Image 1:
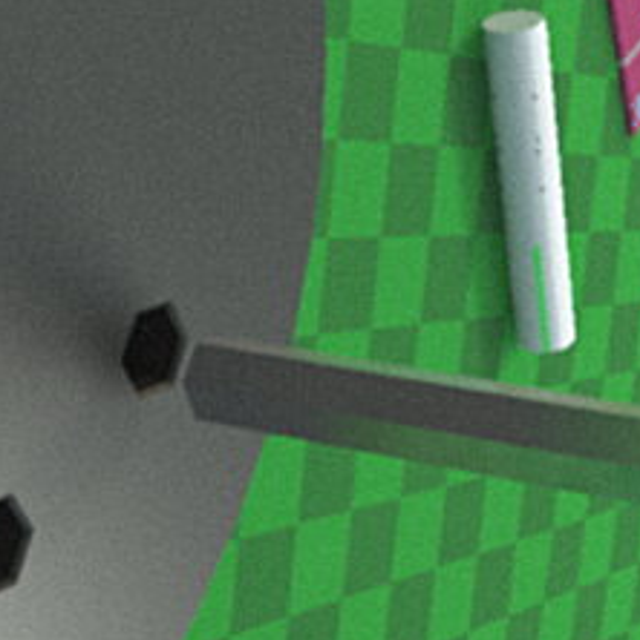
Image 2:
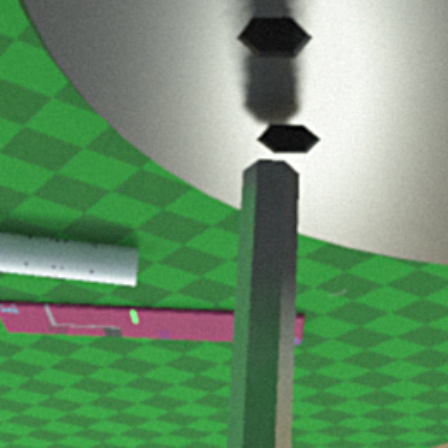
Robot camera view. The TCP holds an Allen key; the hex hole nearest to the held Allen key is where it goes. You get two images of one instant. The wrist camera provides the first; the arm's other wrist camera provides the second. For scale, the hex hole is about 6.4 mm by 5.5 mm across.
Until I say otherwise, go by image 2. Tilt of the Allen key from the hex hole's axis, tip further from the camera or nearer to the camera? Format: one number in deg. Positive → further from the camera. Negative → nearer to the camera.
-2
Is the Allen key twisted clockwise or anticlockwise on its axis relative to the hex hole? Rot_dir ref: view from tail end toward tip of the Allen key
clockwise
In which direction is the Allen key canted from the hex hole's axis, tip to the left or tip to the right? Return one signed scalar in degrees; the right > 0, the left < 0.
0
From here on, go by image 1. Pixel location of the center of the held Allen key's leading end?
(206, 377)
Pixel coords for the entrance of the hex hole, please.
(155, 350)
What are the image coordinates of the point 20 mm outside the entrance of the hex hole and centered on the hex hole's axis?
(406, 403)
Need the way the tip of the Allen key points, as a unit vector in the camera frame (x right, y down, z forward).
[-0.90, -0.14, 0.42]
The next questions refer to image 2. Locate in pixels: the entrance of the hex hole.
(288, 139)
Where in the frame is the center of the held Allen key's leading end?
(271, 169)
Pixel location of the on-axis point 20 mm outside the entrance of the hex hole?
(281, 312)
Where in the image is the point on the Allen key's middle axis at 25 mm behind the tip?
(260, 399)
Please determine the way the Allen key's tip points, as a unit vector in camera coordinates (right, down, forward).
[0.03, -0.92, 0.40]
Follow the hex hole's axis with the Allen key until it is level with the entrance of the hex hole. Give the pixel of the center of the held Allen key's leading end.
(273, 139)
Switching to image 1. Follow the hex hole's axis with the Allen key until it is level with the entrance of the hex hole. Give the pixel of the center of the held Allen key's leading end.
(163, 367)
